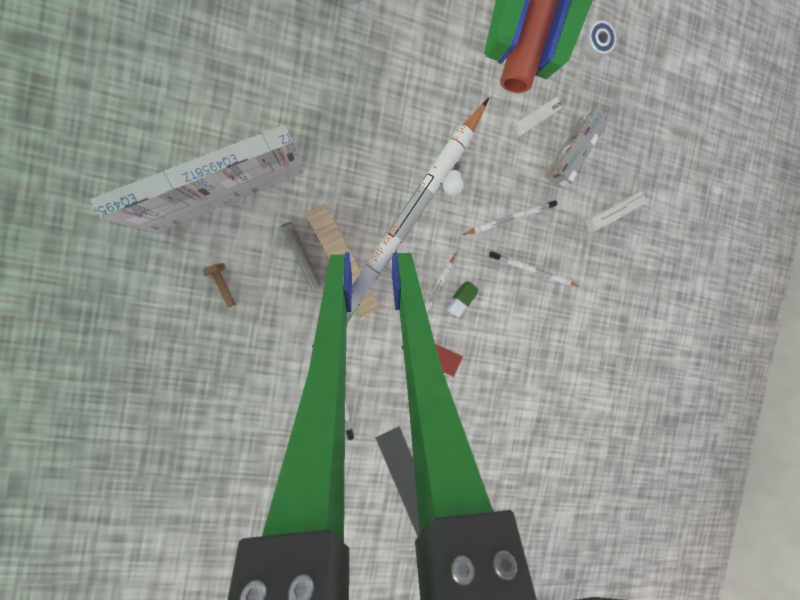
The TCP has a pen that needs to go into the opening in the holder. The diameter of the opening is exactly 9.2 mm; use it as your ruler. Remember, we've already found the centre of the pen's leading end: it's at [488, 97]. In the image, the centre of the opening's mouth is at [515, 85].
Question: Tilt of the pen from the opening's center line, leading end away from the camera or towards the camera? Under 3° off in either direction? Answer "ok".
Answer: Away
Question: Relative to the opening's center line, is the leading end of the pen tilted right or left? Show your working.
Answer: Leading end at [488, 97]
50 mm back along its center line: [419, 201]
If it were straight, that would be at [453, 219]
The difference has a component of 37.4 px left
At about 2.28 px/mm, that's 37.4 / 2.28 = 16.4 mm
Its back end leans asin(16.4 / 50) = 19° that way, so its leading end points right
=> Right
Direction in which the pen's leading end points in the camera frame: [0.57, -0.81, -0.13]
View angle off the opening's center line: 65°
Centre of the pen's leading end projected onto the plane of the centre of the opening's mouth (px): [493, 82]
